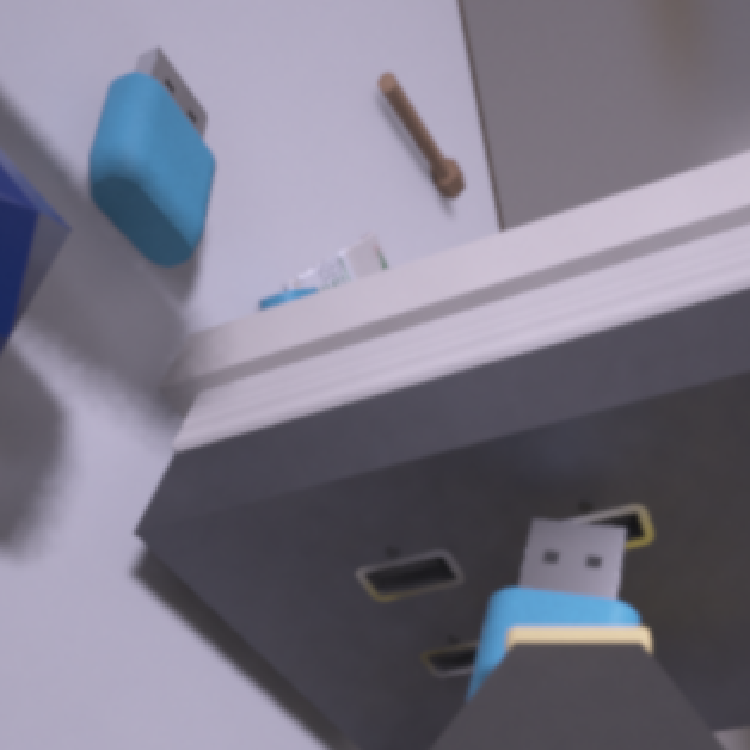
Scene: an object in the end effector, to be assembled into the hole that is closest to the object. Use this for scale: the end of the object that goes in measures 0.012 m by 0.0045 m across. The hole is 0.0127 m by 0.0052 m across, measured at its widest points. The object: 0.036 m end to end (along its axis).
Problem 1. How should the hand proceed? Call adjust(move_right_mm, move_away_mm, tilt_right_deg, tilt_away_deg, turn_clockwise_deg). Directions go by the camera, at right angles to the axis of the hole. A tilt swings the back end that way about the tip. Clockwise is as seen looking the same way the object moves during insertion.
adjust(2.4, 5.1, 9, -10, -17)
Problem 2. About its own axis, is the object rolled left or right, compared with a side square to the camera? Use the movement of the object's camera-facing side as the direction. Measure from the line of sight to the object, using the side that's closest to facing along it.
left
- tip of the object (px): [579, 532]
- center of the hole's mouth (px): [597, 534]
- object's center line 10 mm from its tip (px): [567, 599]
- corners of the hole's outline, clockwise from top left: [547, 531], [638, 510], [646, 537], [558, 557]
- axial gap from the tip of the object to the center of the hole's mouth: 4.9 mm
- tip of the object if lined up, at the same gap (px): [598, 560]
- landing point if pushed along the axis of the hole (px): [578, 506]
